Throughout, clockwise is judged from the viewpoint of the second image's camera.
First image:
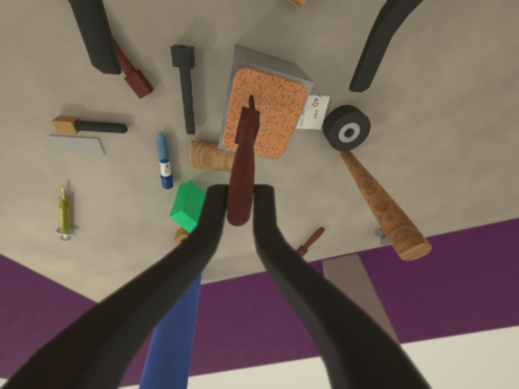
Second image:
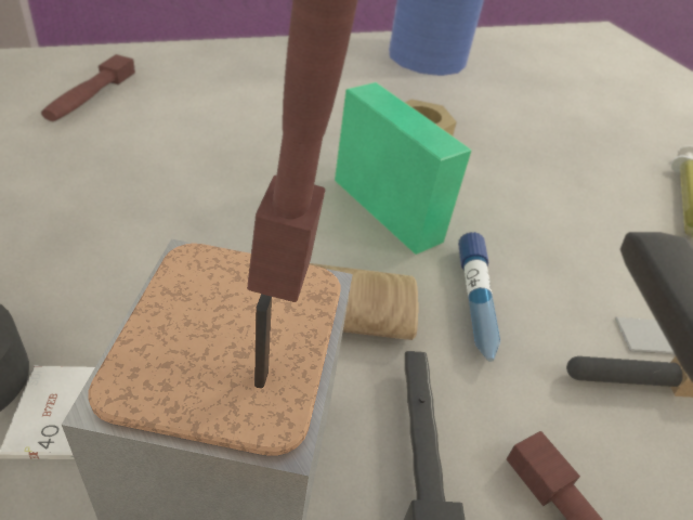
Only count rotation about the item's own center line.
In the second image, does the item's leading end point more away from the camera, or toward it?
Away
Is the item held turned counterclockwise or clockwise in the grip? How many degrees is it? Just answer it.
Clockwise, 16.3°
